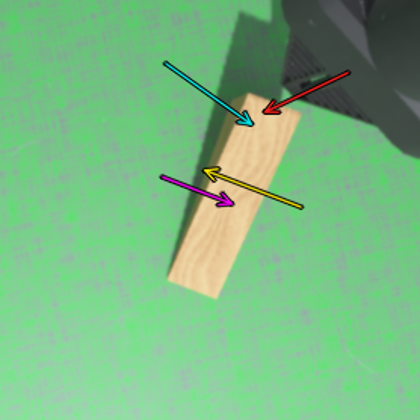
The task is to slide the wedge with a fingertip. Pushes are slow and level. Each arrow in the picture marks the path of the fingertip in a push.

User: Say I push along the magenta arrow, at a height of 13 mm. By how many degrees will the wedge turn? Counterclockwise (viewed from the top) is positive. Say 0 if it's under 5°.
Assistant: 28
